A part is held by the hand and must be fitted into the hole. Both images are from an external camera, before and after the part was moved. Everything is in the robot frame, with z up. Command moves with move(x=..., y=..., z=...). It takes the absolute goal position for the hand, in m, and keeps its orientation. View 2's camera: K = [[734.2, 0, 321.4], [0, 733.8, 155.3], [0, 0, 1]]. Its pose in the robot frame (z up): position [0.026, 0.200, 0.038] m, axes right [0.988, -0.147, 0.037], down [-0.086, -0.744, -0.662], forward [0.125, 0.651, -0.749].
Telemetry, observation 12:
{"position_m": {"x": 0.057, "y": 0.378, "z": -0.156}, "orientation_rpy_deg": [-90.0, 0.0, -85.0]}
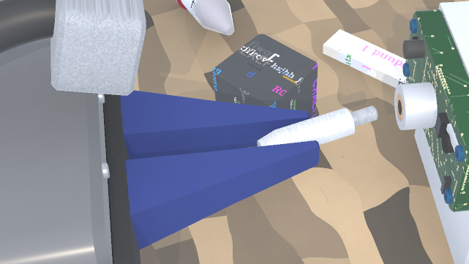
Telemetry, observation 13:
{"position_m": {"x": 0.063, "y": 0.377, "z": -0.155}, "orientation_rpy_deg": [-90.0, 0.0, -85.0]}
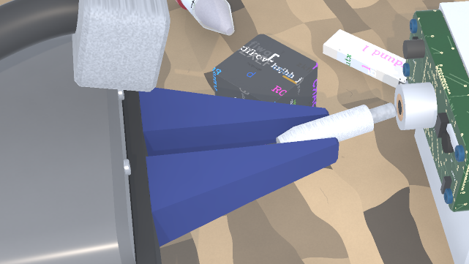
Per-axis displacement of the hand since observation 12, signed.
{"x": 0.006, "y": -0.001, "z": 0.001}
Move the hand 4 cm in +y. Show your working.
Now at {"x": 0.063, "y": 0.377, "z": -0.155}
Move by {"x": 0.000, "y": 0.040, "z": 0.000}
x: 0.063 + 0.000 = 0.063
y: 0.377 + 0.040 = 0.417
z: -0.155 + 0.000 = -0.155
Answer: move(x=0.063, y=0.417, z=-0.155)
